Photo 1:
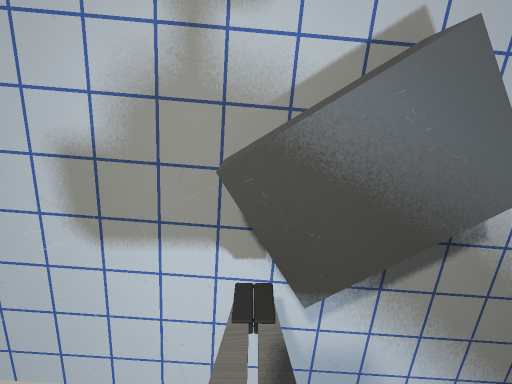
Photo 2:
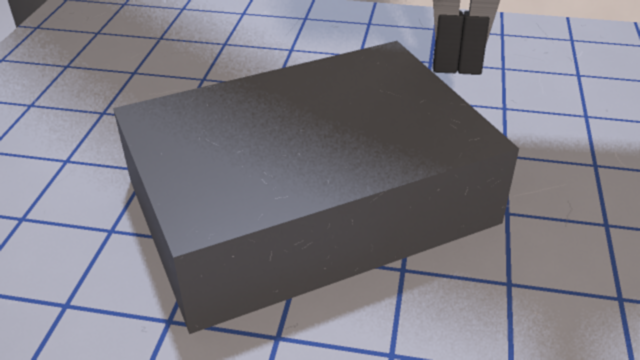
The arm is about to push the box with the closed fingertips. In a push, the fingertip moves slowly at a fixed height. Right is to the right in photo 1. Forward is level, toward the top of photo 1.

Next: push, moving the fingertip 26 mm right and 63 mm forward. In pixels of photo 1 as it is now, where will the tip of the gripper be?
(312, 163)

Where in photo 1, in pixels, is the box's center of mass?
(364, 175)

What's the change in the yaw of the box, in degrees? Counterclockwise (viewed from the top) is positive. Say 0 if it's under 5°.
-20

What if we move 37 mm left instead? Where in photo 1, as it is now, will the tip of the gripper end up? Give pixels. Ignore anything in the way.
(179, 288)

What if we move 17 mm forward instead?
(253, 259)

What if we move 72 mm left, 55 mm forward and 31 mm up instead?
(38, 205)

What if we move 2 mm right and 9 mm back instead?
(258, 303)

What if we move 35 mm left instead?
(184, 288)

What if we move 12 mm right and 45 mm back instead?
(275, 359)
